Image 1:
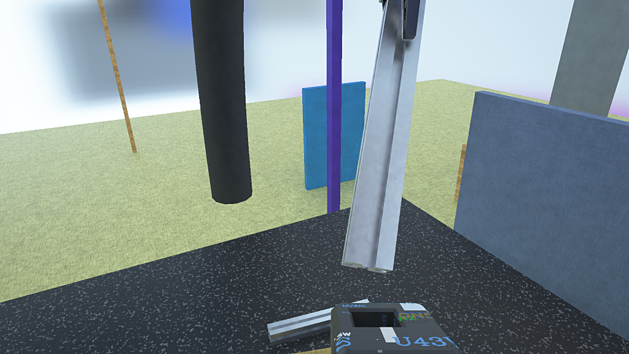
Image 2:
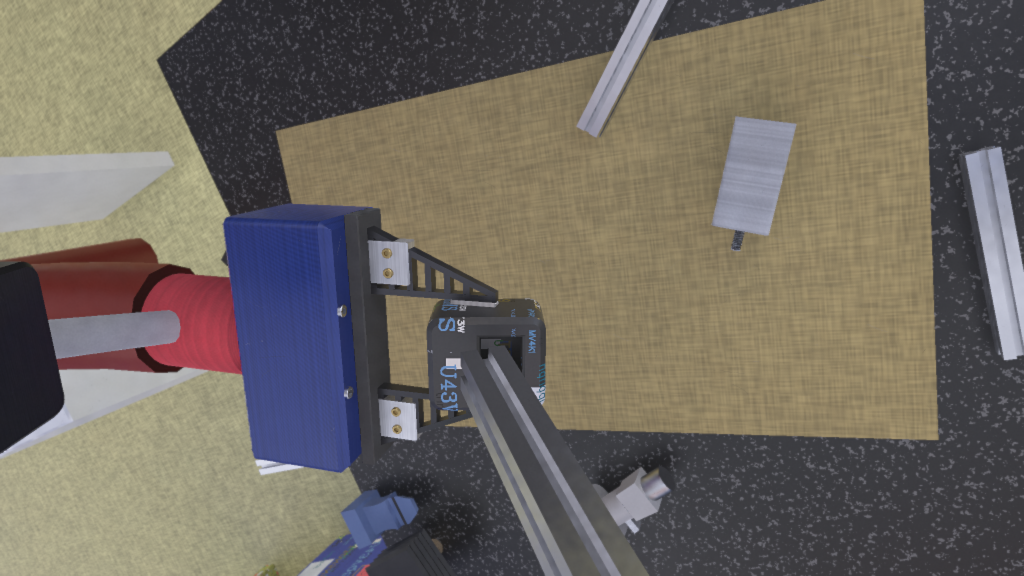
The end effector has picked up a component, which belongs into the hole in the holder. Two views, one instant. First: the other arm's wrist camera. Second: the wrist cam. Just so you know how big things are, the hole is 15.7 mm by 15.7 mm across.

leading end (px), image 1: [365, 267]
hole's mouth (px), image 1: [375, 317]
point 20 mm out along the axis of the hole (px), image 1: [375, 260]
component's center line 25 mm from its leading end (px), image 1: [375, 196]
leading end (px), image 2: [482, 367]
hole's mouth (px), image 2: [501, 358]
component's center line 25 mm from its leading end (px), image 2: [506, 412]
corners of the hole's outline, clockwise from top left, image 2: [479, 338], [522, 337], [522, 377], [479, 378]
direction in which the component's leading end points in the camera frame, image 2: [-0.33, -0.43, 0.84]
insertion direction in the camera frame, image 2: [-0.02, -0.27, 0.96]
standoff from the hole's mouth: 18.9 mm
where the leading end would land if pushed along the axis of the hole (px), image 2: [483, 347]
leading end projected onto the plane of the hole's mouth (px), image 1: [365, 324]
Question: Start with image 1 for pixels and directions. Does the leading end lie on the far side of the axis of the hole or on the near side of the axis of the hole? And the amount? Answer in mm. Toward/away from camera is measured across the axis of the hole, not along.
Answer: 6.8 mm to the near side
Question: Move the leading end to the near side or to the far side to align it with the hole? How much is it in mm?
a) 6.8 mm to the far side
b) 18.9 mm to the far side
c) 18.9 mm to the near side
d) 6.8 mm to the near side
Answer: a
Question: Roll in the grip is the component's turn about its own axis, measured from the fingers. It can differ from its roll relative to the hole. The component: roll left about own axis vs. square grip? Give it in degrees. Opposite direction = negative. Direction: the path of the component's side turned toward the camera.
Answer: 1.8
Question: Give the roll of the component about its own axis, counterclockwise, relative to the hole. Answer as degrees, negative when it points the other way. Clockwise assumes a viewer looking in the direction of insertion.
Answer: 0.0
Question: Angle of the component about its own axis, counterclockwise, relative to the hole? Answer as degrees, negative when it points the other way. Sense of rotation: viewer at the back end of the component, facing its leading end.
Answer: 0.0
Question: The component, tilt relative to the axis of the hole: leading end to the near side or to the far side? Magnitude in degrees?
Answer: 19.7° to the near side
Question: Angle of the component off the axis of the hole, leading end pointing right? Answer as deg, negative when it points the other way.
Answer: -8.1
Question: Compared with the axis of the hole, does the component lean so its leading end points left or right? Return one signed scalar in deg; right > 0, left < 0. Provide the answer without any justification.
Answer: -8.1
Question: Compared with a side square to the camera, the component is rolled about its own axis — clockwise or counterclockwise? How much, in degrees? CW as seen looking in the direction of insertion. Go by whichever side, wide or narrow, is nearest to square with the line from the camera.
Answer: 8.3° counterclockwise
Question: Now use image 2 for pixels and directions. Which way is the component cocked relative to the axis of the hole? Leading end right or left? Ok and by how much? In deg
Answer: 18.4° left
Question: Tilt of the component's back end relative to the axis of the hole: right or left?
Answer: right
